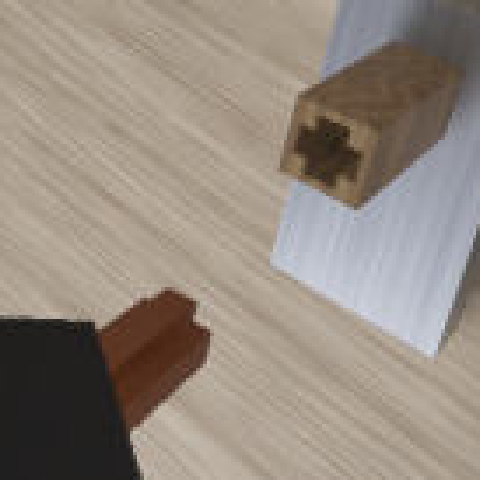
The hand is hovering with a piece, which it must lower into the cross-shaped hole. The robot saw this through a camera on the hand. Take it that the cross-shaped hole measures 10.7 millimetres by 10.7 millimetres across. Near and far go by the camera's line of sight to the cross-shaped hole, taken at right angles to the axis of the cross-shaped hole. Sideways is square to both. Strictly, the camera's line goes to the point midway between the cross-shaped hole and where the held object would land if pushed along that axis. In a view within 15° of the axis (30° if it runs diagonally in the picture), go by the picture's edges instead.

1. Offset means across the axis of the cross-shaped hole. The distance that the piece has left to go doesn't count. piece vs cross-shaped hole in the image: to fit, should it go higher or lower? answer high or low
high
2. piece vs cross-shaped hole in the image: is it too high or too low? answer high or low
low
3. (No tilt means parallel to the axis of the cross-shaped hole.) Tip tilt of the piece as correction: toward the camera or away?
As correction, the tip should be tilted 9° toward the camera.
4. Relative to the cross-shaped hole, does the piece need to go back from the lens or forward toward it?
Forward toward the lens, 6.9 mm.
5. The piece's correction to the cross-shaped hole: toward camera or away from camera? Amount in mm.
Toward camera, 6.9 mm.
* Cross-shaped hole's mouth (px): (327, 152)
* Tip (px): (174, 329)
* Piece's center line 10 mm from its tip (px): (137, 360)
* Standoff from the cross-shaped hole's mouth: 44.2 mm
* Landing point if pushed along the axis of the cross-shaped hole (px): (325, 209)
